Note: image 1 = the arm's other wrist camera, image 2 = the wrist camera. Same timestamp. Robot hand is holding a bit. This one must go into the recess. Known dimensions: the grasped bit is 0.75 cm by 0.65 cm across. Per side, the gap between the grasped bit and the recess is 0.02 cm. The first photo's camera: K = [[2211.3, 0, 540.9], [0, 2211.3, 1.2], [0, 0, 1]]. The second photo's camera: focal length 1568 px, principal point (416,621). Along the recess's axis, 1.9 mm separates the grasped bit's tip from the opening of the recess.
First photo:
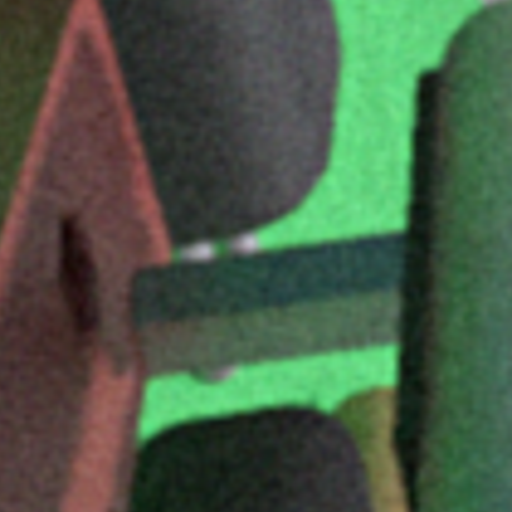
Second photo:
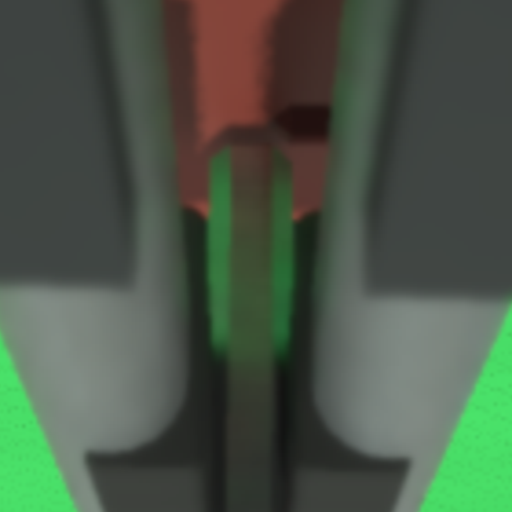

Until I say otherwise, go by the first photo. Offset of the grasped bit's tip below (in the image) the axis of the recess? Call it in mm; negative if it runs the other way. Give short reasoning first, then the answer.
Leading end at (142,322), recess at (79,275)
Gap along the axis ≈ 1.9 mm
Pushed straight in, it lands at (110,327)
Its miss has a component of 56.6 px toward the bottom of the picture
Scale that way ≈ 17.47 px/mm
Offset = 56.6 / 17.47 = 3.2 mm
So: 3.2
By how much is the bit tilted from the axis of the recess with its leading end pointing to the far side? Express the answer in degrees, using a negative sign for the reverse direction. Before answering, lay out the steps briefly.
Leading end at (142,322)
10 mm back along its center line: (310,298)
If it were straight, that would be at (309,294)
The difference has a component of 0.5 px to the near side
At about 2.65 px/mm, that's 0.5 / 2.65 = 0.2 mm
Its tail end leans asin(0.2 / 10) = 1° that way, so its leading end points to the far side
So: 1
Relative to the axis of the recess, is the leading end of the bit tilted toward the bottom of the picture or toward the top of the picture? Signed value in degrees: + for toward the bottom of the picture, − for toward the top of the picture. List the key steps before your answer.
Leading end at (142,322)
10 mm back along its center line: (310,298)
If it were straight, that would be at (309,294)
The difference has a component of 4.6 px toward the bottom of the picture
At about 17.22 px/mm, that's 4.6 / 17.22 = 0.3 mm
Its tail end leans asin(0.3 / 10) = 2° that way, so its leading end points toward the top of the picture
So: -2
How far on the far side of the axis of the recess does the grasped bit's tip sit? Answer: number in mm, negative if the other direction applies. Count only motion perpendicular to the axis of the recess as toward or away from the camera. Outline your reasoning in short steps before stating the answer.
The first photo: leading end at (142,322), recess at (79,275)
The second photo: leading end at (251,156), recess at (314,125)
Let g be the gap along the axis, d the offset away from the first photo's camera, and s the offset downward in the first photo
s ≈ 3.2 mm
In the first photo it looks 3.1 mm out along the axis: 0.97 g + 0.25 d = 3.1
In the second photo it looks -5.7 mm across the axis (right is positive): -0.57 d - 0.82 s = -5.7
Solving: g = 1.8 mm, d = 5.4 mm
So: 5.4
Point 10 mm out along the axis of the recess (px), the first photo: (253,246)
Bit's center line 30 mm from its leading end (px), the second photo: (249,479)
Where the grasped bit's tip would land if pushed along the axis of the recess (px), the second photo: (251,137)
